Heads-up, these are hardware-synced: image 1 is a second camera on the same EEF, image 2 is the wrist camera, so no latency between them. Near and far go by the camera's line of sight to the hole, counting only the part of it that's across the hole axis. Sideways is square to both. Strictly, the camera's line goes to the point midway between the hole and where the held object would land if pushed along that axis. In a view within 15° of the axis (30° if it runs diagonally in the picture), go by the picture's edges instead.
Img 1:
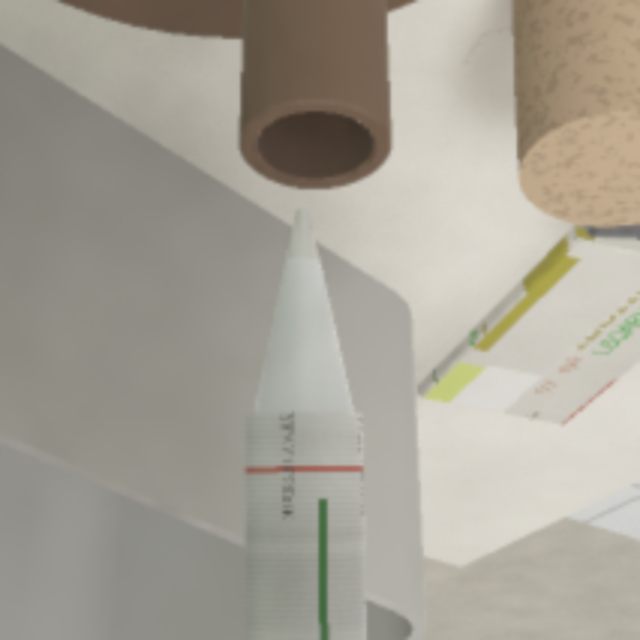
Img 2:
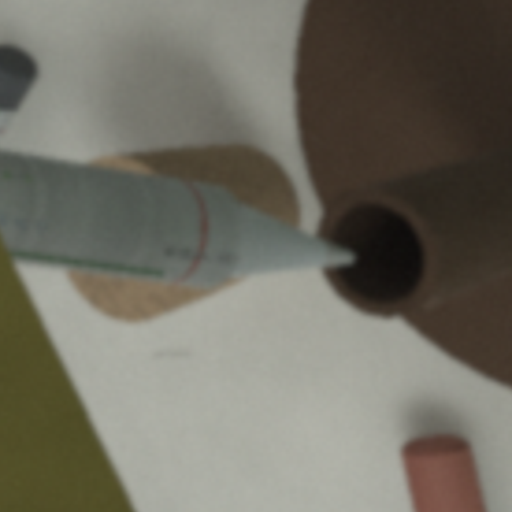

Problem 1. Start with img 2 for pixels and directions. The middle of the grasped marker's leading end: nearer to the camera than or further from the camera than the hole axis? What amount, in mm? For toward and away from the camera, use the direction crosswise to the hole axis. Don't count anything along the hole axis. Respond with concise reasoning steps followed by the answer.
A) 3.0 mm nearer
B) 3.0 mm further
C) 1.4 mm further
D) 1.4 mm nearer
Img 2: leading end at (350, 257), hole at (374, 253)
Img 1: leading end at (302, 209), hole at (315, 148)
Let g be the gap along the axis, d the offset away from img 2's camera, and s the offset downward in img 2
s ≈ -0.4 mm
In img 2 it looks 2.9 mm out along the axis: 0.49 g + 0.87 d = 2.9
In img 1 it looks 6.6 mm out along the axis: 0.81 g + 0.3 d - 0.5 s = 6.6
Solving: g = 8.4 mm, d = -1.4 mm
Final answer: D
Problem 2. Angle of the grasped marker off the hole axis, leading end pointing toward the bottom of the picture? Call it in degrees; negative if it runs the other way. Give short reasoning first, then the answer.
Leading end at (350, 257)
30 mm back along its center line: (151, 227)
If it were straight, that would be at (214, 303)
The difference has a component of 93.3 px toward the top of the picture
At about 9.12 px/mm, that's 93.3 / 9.12 = 10.2 mm
Its tail end leans asin(10.2 / 30) = 20° that way, so its leading end points toward the bottom of the picture
Final answer: 20
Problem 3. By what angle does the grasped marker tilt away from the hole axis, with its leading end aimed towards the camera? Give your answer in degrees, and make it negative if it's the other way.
13
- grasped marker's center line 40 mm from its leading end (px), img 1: (305, 602)
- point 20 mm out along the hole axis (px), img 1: (315, 306)
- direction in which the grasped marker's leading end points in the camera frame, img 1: [-0.01, -0.97, 0.25]
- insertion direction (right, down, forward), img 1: [0.00, -0.79, 0.61]
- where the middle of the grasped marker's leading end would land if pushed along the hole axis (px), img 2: (382, 246)
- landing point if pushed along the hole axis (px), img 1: (302, 146)
